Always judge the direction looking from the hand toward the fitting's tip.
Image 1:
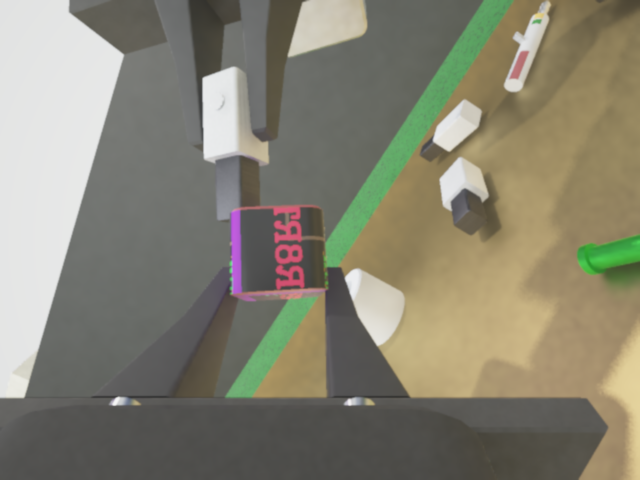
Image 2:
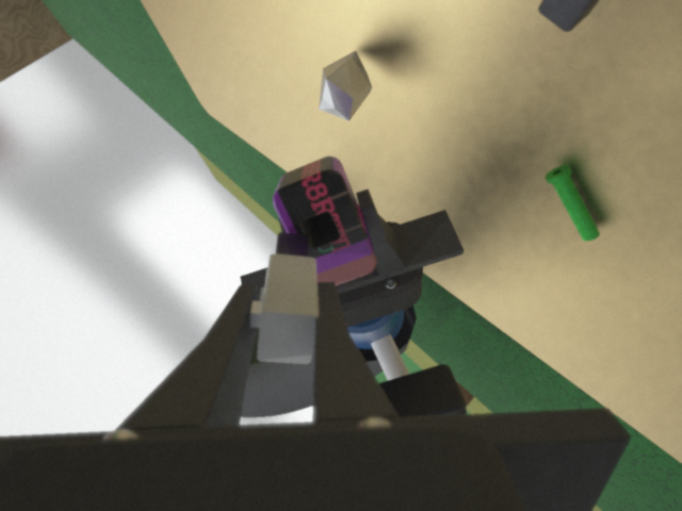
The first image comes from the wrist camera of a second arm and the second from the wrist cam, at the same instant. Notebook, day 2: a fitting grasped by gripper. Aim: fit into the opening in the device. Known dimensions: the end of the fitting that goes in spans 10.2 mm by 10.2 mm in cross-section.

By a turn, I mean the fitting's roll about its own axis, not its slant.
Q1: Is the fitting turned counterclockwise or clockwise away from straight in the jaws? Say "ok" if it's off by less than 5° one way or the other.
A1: clockwise
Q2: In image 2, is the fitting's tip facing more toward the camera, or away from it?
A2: away
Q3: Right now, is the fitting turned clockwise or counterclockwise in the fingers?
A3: clockwise
